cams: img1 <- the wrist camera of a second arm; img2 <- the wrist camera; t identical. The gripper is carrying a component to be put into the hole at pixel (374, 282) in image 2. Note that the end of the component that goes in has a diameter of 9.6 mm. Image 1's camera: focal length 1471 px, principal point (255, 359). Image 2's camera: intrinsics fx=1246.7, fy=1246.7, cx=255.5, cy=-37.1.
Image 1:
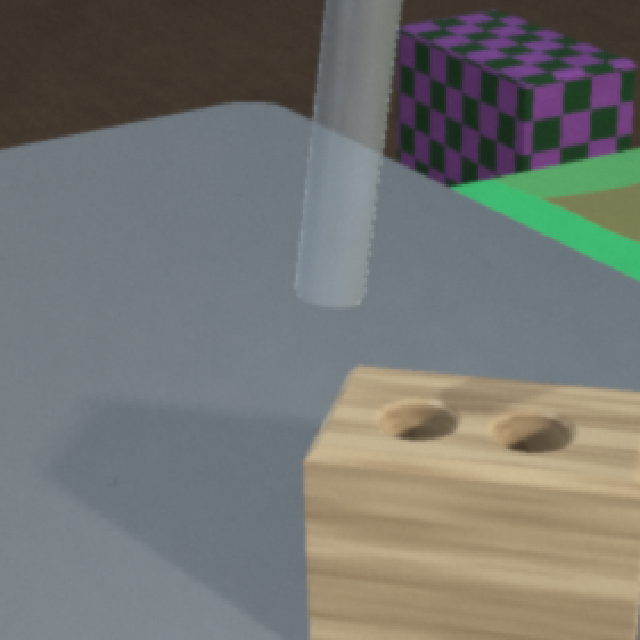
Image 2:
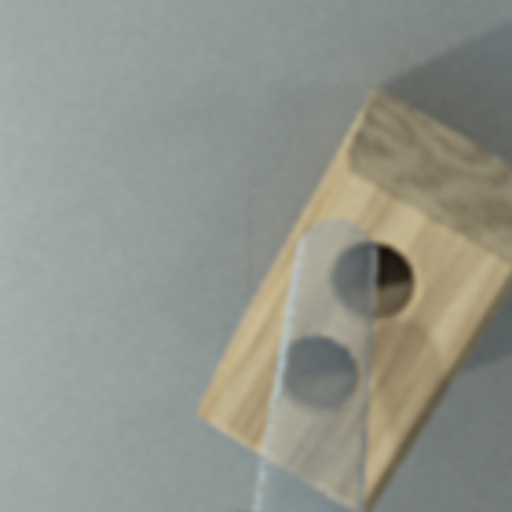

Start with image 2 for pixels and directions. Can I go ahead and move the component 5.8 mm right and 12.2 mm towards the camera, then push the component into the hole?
No. That move goes the wrong way. Swing the component's rear end 7° left and 8° towards the camera, pivoting on its tip. Move the component 5.8 mm right and 12.2 mm away from the camera. Then push it straight in.
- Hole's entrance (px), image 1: (417, 418)
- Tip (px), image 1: (328, 298)
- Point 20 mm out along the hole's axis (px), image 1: (418, 294)
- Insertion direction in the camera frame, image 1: [0.05, 0.89, 0.45]
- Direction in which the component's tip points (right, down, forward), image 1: [-0.09, 0.93, 0.34]
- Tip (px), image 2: (337, 250)
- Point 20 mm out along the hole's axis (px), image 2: (355, 348)
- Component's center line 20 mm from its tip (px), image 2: (326, 351)
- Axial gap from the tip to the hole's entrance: 22.1 mm
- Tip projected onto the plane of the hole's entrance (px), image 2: (360, 189)
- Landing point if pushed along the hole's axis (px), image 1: (332, 438)
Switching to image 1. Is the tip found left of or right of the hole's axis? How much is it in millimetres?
12.4 mm left
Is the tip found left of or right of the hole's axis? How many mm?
12.4 mm left
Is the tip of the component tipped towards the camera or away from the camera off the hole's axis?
Towards
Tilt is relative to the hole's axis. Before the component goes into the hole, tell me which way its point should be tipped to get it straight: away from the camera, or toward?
Away
